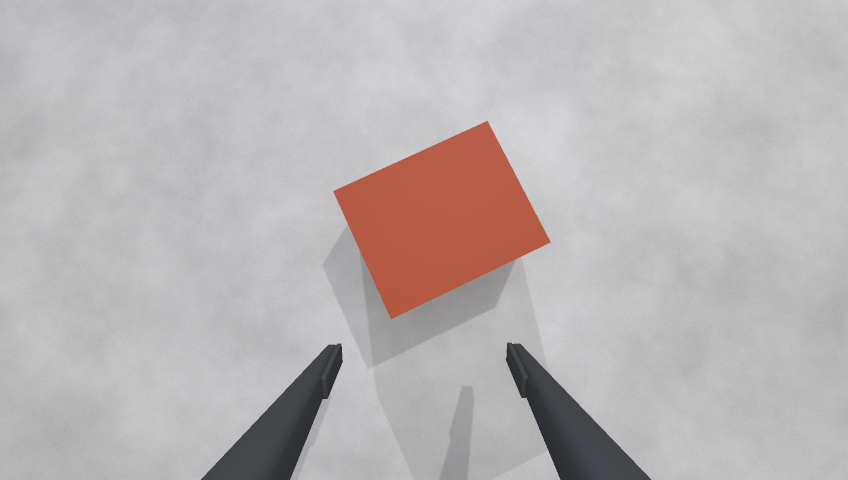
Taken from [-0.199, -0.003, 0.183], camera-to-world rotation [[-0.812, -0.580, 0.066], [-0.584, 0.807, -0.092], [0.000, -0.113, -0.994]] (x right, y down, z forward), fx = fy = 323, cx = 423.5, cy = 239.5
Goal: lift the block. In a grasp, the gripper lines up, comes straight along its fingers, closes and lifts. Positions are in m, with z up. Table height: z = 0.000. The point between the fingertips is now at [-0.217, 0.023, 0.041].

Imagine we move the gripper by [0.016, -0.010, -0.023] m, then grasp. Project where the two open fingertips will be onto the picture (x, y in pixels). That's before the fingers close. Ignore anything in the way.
[341, 306] and [479, 305]

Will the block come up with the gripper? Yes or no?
No
